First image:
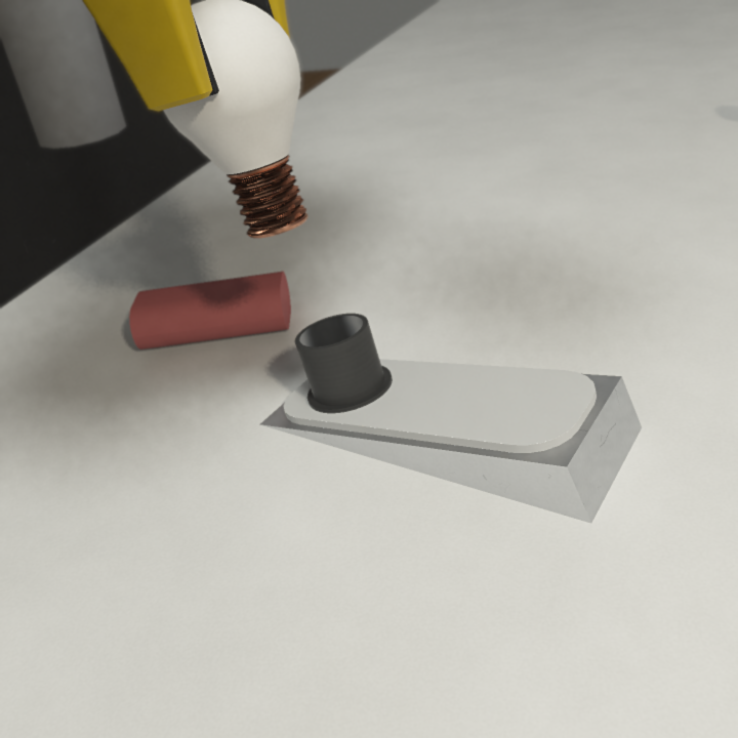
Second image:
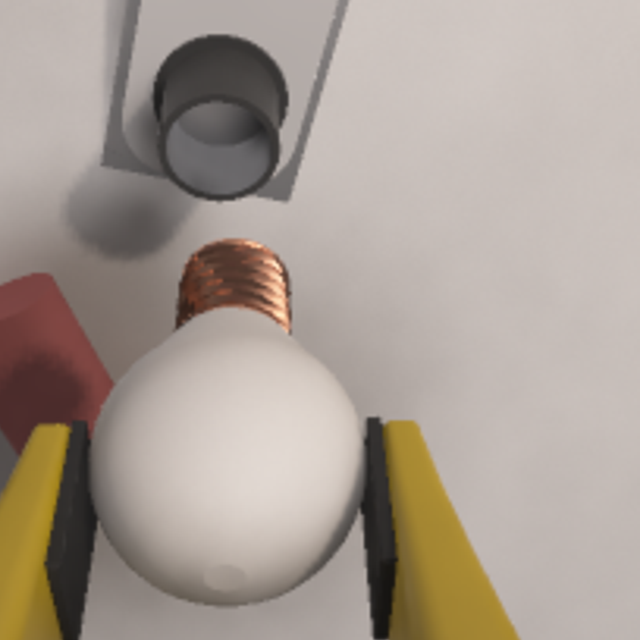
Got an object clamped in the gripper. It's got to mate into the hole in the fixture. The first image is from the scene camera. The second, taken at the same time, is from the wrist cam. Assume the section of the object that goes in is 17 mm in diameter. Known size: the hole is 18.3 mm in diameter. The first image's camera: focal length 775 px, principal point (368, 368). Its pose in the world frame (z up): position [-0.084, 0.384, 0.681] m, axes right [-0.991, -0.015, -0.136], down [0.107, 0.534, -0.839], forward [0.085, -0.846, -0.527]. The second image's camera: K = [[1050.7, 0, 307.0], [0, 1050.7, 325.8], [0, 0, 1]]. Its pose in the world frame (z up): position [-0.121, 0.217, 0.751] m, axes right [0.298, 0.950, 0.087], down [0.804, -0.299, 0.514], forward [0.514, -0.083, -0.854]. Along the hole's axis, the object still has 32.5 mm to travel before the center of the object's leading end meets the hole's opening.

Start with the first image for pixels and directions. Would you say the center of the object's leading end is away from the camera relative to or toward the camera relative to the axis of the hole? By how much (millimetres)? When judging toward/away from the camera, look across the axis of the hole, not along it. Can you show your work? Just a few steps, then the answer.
The first image: leading end at (278, 226), hole at (331, 330)
The second image: leading end at (235, 279), hole at (219, 150)
Let g be the gap along the axis, d the offset away from the first image's camera, and s the offset to the right in the first image
s ≈ -4.7 mm
In the first image it looks 29.8 mm out along the axis: 0.92 g + 0.38 d = 29.8
In the second image it looks 3.1 mm across the axis (right is positive): -0.83 d - 0.56 s = 3.1
Solving: g = 32.6 mm, d = -0.6 mm
=> toward, 0.6 mm
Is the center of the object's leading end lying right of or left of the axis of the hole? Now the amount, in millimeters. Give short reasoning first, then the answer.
Leading end at (278, 226), hole at (331, 330)
Gap along the axis ≈ 32.5 mm
Pushed straight in, it lands at (315, 336)
Its miss has a component of 16.9 px left
Scale that way ≈ 3.6 px/mm
Offset = 16.9 / 3.6 = 4.7 mm
=> left, 4.7 mm
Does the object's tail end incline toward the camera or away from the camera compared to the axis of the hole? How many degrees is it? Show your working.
If it were straight, the object would be seen about 76° from end-on
It's seen about 77° from end-on
Its tail end leans 77 - 76 = 1° away from the camera, so its leading end points toward the camera
=> away, 1°
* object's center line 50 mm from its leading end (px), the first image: (209, 23)
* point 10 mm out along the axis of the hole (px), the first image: (320, 298)
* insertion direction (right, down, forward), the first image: [0.26, 0.86, 0.44]
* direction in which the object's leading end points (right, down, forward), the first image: [0.27, 0.87, 0.42]
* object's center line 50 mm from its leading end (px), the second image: (226, 544)
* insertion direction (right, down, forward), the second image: [-0.05, -0.64, 0.77]
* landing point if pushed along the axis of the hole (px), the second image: (236, 168)
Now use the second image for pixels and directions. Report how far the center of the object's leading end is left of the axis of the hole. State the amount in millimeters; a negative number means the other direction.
-3.0
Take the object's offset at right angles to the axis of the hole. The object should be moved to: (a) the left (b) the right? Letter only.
a
